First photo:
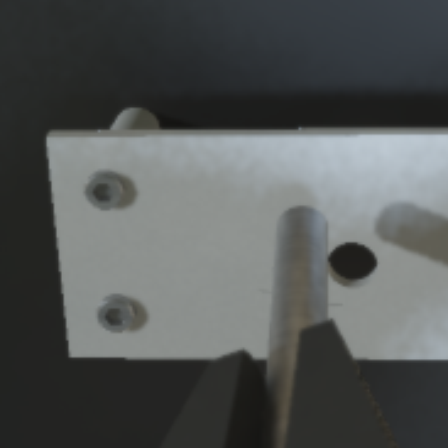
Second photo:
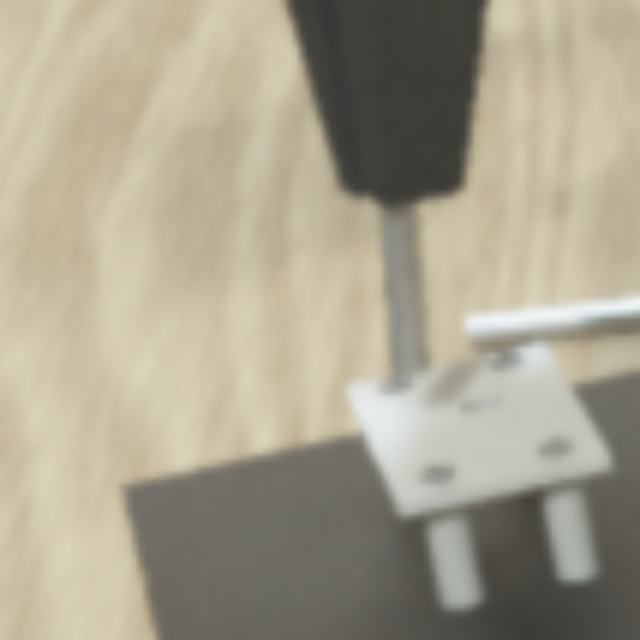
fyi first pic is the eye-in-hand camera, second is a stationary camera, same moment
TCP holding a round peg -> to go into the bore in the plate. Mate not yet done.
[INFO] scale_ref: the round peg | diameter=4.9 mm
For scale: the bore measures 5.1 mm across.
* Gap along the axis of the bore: 7.2 mm
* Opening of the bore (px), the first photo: (352, 265)

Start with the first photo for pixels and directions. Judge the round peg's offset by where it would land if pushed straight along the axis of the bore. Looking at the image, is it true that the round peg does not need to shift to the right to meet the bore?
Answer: No

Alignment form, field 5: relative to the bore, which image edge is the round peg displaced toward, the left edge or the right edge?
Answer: Left edge
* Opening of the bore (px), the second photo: (481, 404)
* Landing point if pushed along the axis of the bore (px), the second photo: (421, 428)
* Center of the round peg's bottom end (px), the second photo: (409, 371)
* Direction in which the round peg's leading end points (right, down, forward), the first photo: [-0.01, -0.43, 0.90]
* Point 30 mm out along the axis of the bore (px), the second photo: (433, 166)
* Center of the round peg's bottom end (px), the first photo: (302, 227)
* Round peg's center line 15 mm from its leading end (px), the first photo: (298, 330)
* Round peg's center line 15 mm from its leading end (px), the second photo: (401, 247)
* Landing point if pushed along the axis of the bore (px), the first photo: (309, 194)

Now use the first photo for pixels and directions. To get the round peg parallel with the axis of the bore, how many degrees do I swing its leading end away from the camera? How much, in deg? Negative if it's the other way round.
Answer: +7

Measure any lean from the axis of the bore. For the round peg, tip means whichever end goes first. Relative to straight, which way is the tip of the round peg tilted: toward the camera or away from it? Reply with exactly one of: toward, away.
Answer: toward

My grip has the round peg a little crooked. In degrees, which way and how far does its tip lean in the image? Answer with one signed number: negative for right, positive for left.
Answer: 5°

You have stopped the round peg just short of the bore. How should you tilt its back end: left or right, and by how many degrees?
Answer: Left, 5°

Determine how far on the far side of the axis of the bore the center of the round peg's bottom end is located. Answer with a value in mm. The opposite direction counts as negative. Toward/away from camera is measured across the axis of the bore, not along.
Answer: -7.0

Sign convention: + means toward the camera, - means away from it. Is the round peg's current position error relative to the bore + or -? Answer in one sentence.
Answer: The error is +.
